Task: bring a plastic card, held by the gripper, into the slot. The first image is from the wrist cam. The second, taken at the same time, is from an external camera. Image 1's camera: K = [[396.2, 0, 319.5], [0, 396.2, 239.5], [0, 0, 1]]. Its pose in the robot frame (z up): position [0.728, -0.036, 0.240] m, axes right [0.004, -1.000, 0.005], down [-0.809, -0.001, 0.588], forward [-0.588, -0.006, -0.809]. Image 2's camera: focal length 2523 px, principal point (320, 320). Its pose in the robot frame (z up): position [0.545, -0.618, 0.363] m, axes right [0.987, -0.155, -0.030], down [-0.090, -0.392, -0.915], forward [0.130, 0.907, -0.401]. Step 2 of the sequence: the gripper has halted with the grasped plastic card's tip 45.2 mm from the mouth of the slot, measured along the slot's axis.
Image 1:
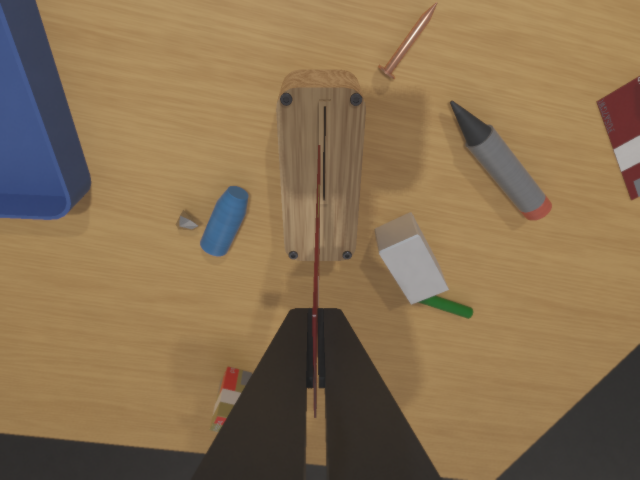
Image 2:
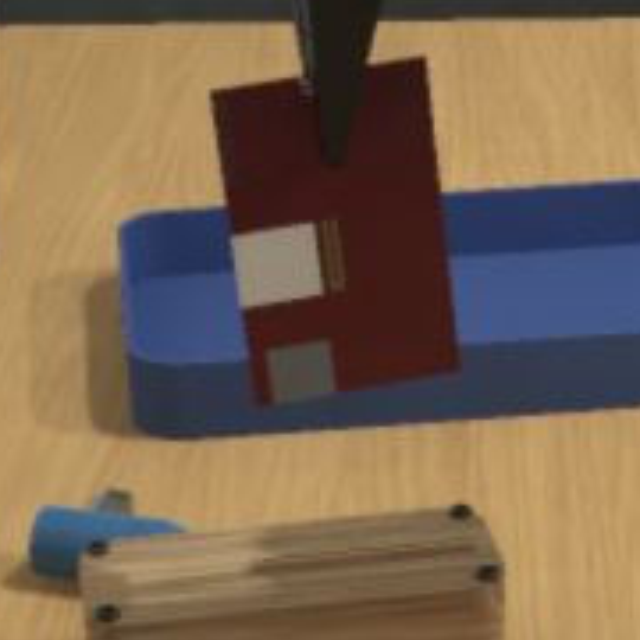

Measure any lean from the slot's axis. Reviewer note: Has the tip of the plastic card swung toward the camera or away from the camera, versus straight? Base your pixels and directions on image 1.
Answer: The tip has swung 5° toward the camera.
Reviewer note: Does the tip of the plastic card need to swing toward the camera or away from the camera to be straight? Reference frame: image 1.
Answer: The tip needs to swing 5° away from the camera.
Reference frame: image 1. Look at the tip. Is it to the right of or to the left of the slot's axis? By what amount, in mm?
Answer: Left, 3 mm
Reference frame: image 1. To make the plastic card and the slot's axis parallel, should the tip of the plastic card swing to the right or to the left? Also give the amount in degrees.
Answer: Left, 1°
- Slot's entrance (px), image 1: (324, 157)
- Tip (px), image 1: (319, 199)
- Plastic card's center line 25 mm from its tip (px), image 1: (318, 235)
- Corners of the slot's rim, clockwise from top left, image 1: (323, 108), (326, 108), (324, 199), (322, 199)
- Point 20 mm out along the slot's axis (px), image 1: (324, 173)
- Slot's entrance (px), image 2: (365, 548)
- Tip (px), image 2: (358, 389)
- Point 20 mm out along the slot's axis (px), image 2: (363, 481)
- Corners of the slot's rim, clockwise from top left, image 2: (267, 557), (461, 537), (462, 539), (267, 559)
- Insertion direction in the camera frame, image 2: [0.03, 0.92, 0.40]
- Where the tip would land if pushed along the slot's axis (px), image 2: (362, 543)
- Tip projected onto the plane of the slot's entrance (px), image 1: (318, 157)
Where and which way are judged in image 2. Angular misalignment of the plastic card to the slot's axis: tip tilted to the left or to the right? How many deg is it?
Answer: Right, 5°
